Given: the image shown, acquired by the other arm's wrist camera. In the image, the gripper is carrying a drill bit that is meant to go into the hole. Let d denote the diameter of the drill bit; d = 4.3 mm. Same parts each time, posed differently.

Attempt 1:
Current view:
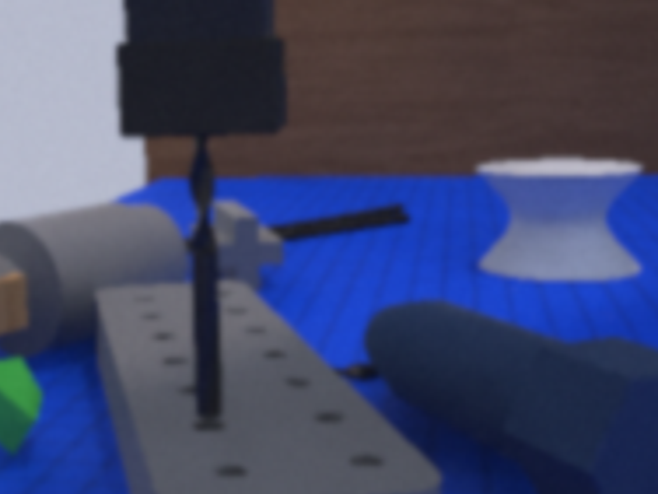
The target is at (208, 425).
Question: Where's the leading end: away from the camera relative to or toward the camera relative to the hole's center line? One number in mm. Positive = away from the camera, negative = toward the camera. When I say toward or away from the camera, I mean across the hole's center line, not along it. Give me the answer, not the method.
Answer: -0.2
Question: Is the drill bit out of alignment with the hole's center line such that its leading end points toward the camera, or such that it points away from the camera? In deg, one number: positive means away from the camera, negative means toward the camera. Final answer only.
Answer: 0
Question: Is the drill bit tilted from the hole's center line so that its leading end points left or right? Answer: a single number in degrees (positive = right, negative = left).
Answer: 0
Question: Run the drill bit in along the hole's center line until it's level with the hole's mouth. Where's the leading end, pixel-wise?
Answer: (209, 425)

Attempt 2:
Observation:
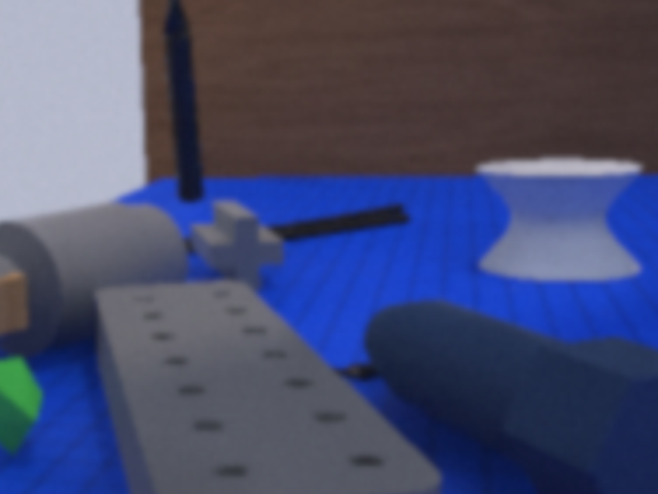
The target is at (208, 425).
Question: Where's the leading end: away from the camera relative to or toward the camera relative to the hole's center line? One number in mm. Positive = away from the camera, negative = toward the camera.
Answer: 4.8
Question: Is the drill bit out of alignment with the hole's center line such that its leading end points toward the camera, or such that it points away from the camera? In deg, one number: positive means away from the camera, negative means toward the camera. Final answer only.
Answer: 11
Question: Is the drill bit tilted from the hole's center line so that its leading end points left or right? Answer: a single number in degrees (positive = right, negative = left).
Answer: 3
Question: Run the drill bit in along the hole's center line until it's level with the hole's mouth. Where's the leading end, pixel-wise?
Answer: (198, 415)

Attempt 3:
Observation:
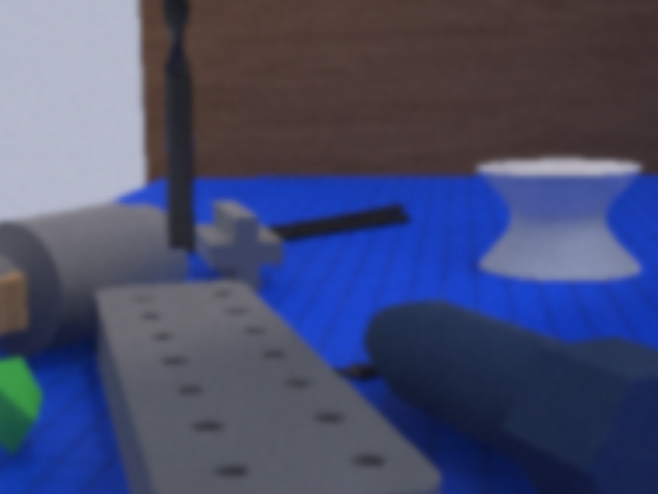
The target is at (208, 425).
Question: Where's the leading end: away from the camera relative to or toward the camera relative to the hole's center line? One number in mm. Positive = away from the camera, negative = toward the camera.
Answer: -4.7
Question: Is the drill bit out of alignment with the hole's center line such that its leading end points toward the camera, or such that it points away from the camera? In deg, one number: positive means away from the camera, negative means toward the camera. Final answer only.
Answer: -11
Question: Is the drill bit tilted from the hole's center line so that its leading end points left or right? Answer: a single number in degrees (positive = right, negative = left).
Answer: -1
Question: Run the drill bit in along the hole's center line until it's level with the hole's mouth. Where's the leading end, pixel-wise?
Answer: (188, 435)

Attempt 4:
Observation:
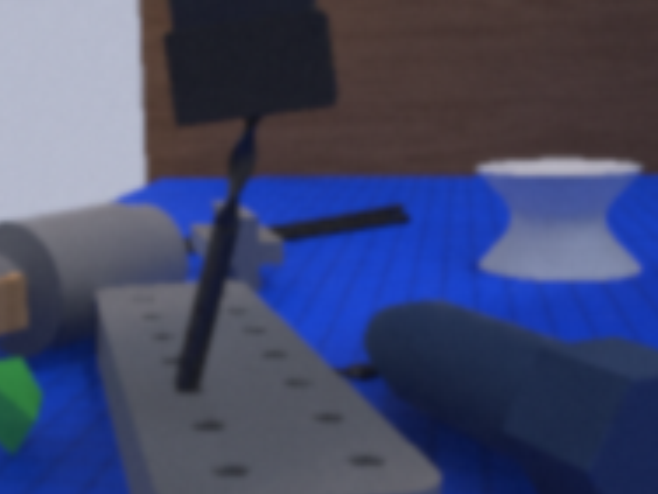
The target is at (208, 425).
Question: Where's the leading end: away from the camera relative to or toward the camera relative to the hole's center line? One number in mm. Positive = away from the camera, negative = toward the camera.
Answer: 0.6
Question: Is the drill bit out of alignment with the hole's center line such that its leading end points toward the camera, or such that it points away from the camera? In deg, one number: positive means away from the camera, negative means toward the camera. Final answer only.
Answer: 2
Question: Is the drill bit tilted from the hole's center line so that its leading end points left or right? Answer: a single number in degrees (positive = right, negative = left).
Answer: -15
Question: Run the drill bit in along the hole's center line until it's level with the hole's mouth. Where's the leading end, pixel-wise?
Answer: (186, 424)

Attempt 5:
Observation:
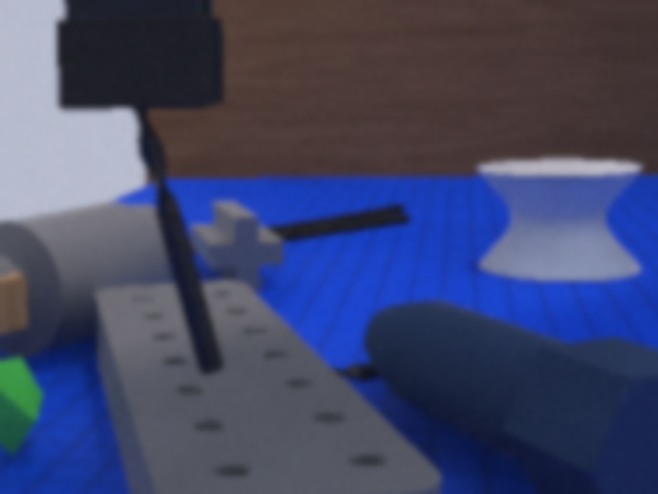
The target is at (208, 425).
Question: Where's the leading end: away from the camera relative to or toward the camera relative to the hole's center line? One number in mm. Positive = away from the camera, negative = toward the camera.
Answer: 7.9
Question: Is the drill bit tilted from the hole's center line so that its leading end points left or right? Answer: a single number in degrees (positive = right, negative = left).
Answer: 13
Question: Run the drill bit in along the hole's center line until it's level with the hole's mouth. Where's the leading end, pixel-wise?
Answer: (213, 409)
